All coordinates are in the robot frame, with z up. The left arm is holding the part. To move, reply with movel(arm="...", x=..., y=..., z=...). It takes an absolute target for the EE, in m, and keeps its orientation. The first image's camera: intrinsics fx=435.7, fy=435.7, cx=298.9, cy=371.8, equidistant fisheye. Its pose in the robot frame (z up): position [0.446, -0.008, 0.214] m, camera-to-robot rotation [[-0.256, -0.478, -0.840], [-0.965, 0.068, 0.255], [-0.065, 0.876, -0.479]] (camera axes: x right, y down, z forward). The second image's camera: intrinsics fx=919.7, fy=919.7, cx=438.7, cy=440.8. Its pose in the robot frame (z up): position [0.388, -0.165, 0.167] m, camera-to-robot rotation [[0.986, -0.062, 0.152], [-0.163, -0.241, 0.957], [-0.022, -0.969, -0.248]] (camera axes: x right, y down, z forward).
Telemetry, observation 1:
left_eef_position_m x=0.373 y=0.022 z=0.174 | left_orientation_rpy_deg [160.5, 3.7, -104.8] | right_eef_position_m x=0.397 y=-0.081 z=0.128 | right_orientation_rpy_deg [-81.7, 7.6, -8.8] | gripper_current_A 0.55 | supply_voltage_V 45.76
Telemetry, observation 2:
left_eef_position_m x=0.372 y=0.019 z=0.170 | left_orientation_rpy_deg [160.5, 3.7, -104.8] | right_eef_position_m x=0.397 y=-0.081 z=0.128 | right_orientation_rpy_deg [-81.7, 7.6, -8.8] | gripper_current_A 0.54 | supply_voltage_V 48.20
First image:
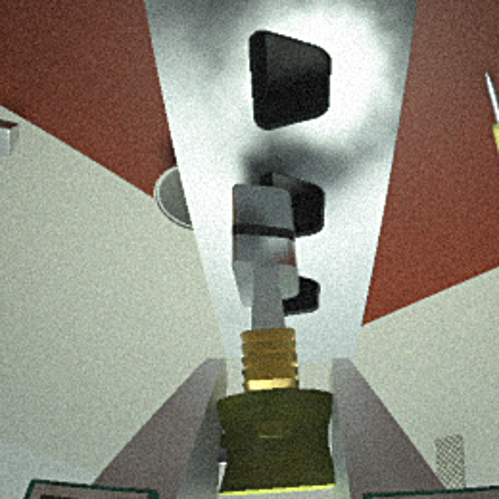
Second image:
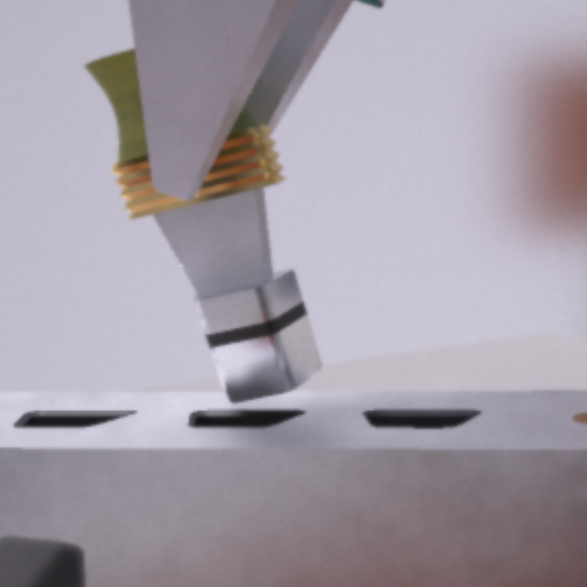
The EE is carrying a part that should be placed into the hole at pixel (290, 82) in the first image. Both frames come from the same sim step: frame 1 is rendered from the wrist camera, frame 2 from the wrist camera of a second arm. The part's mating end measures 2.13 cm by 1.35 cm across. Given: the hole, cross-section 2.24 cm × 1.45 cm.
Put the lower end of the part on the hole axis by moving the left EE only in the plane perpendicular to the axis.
movel(arm="left", x=0.401, y=0.004, z=0.170)
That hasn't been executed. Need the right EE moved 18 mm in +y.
movel(arm="right", x=0.397, y=-0.063, z=0.128)
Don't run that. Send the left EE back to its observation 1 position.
movel(arm="left", x=0.373, y=0.022, z=0.174)
